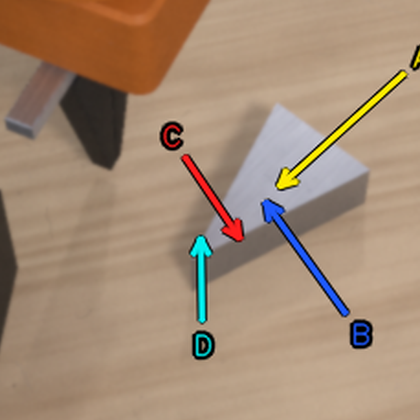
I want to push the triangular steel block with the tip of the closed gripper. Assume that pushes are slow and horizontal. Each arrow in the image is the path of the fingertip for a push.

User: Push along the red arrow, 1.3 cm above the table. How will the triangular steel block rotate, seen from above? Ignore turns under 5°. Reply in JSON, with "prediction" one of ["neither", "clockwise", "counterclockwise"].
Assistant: {"prediction": "counterclockwise"}
